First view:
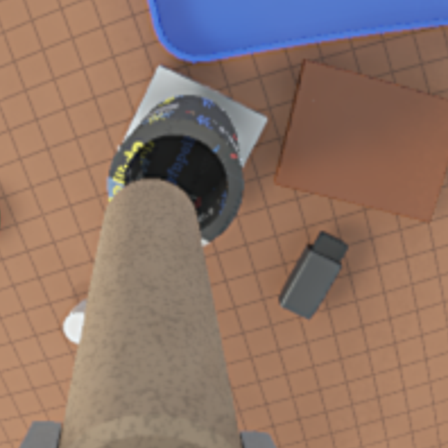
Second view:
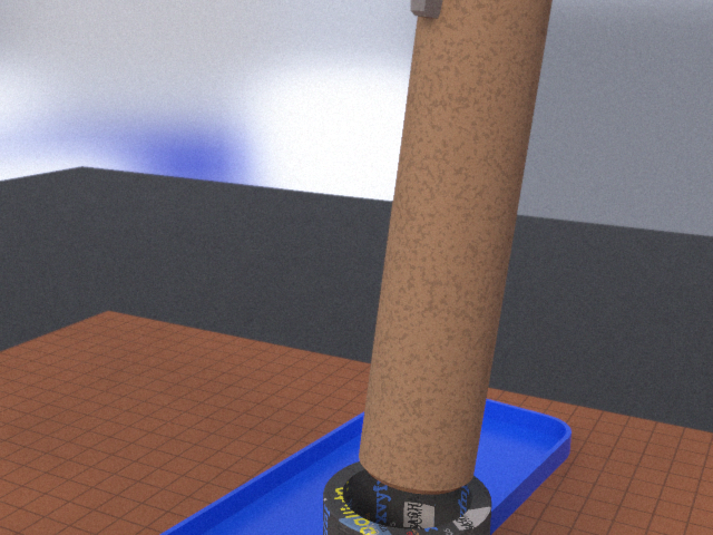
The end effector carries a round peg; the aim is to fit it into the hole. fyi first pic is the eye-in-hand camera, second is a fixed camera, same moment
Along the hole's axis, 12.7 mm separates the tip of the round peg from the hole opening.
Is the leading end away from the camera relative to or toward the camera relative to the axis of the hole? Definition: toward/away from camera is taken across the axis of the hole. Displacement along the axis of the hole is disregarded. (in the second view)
toward
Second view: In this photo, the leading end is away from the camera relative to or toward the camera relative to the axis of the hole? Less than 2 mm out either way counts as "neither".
toward
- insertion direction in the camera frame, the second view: [-0.02, 0.97, 0.26]
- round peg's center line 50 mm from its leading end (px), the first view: [150, 289]
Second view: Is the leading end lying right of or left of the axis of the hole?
right
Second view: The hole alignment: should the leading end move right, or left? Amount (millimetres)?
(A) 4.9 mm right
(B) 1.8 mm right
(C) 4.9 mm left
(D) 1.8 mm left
D
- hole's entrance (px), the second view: [407, 493]
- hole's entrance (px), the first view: [175, 186]
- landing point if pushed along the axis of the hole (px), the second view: [413, 515]
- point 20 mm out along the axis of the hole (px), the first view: [170, 201]
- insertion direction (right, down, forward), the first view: [0.09, -0.37, 0.93]
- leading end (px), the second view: [415, 470]
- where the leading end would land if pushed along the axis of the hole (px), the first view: [154, 211]
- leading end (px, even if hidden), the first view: [150, 222]
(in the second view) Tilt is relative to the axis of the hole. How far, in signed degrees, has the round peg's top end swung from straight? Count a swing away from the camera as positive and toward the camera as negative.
+3°
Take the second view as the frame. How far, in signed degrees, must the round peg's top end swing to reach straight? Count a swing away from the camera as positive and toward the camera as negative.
-3°
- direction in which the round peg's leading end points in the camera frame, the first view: [-0.01, -0.41, 0.91]
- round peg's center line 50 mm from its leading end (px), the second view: [443, 278]
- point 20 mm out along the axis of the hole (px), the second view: [409, 424]
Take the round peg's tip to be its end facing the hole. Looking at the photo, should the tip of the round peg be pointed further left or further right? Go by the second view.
It should be pointed further right.
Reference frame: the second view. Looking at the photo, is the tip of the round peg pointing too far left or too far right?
It's pointing too far left.
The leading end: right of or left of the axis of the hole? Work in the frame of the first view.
left
